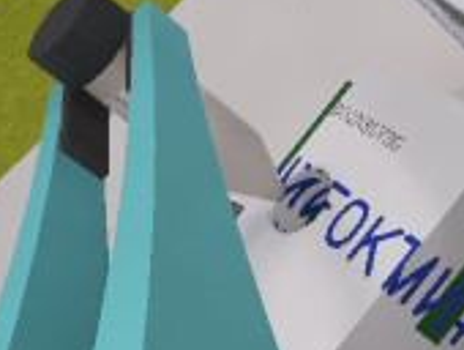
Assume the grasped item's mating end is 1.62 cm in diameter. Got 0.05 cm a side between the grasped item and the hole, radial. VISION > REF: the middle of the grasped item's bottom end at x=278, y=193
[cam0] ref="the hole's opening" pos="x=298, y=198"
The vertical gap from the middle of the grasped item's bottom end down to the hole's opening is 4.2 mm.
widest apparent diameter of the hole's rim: 75 px
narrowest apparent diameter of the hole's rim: 45 px
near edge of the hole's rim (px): x=317, y=212
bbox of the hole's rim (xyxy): [270, 166, 328, 231]
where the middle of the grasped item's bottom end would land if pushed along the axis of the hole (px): x=290, y=203
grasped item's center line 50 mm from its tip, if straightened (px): x=119, y=68
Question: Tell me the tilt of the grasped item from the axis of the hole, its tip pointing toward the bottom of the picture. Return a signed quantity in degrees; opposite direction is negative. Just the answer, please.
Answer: 0
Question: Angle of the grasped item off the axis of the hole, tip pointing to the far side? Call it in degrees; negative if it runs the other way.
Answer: -2
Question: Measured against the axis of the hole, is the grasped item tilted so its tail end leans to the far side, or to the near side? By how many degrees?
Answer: far side, 2 degrees
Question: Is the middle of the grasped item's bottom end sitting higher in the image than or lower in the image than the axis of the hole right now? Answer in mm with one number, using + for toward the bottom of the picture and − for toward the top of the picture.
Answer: 2.1
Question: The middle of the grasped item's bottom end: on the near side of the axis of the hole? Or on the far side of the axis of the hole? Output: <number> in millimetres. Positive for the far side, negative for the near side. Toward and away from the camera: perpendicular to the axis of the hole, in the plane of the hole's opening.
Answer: 1.2
